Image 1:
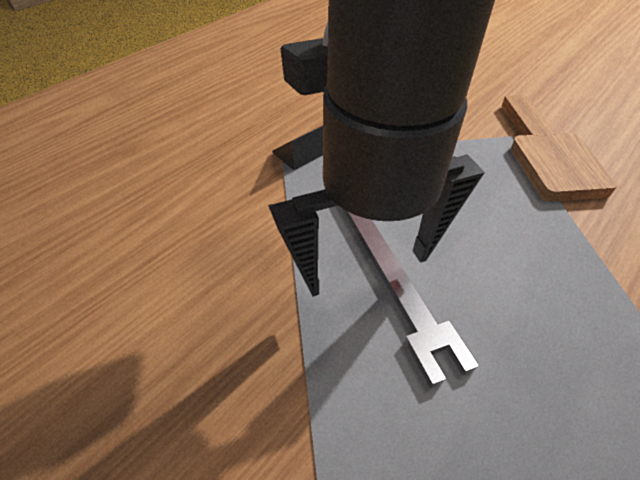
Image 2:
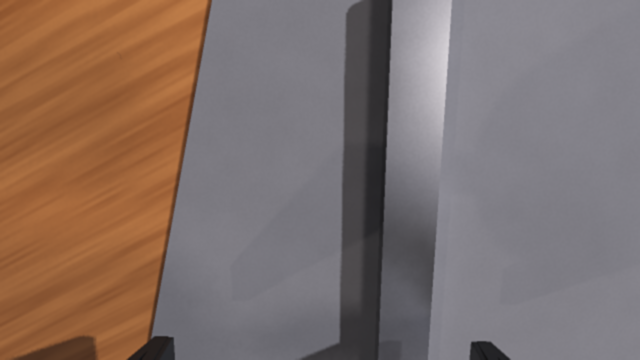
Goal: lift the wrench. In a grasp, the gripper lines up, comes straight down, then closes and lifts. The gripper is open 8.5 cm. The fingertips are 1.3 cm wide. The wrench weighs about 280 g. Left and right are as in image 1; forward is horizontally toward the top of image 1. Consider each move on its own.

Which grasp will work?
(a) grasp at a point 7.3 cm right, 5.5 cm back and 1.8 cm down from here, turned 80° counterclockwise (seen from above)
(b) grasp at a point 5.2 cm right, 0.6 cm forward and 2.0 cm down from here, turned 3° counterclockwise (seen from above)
(b)
